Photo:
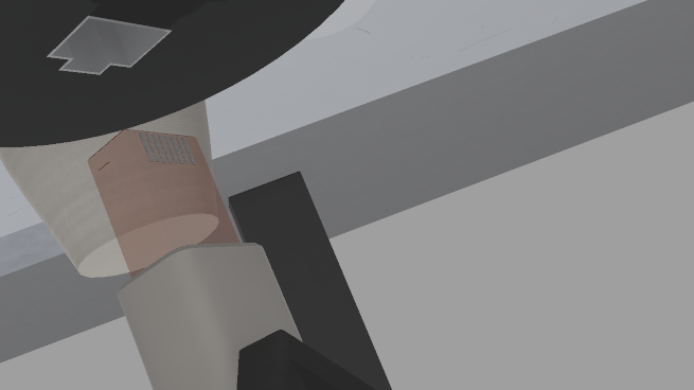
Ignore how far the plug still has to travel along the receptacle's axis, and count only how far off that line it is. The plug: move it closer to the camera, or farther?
Closer

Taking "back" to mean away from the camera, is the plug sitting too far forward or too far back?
too far back

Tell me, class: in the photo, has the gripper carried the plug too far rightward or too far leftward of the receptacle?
It has carried it too far leftward.

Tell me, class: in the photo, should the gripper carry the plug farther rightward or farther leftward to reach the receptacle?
It should carry it farther rightward.

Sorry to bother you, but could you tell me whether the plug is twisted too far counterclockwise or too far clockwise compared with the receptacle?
Clockwise

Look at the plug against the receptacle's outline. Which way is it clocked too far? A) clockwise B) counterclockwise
A

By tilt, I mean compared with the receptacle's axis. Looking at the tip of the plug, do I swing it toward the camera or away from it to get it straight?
Toward
